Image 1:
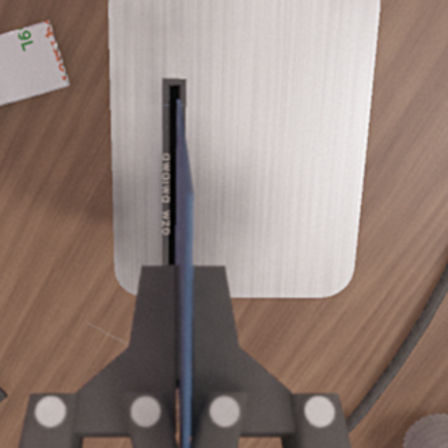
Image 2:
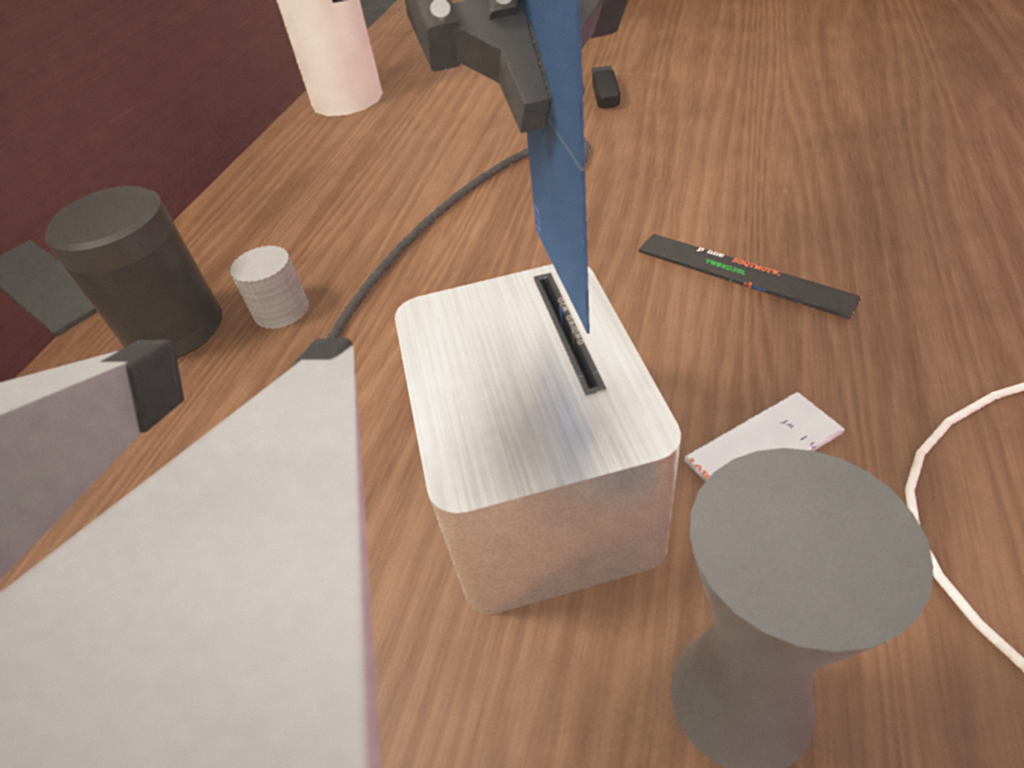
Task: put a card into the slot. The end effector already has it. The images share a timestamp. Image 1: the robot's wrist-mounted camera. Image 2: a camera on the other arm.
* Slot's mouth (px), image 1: (173, 185)
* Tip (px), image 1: (178, 205)
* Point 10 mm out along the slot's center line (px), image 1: (174, 194)
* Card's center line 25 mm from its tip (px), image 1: (179, 237)
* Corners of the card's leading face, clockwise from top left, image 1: (177, 105), (180, 105), (178, 296), (175, 296)
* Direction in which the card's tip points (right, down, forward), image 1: [0.00, -0.32, 0.95]
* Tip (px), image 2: (560, 277)
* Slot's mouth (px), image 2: (566, 327)
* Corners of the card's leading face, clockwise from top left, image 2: (536, 232), (539, 232), (588, 330), (585, 331)
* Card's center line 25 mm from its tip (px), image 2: (555, 205)
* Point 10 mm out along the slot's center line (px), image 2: (564, 303)
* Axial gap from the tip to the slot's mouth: 20.5 mm
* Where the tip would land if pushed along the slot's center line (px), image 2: (564, 327)
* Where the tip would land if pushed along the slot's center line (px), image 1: (176, 185)
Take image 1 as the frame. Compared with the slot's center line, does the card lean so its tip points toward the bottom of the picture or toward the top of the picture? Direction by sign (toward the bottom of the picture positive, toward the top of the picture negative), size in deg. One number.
0.0
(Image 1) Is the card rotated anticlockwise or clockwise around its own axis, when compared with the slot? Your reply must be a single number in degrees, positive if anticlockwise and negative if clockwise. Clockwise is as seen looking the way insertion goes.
0.0
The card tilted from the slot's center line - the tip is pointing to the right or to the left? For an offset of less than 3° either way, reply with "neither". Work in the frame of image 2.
neither
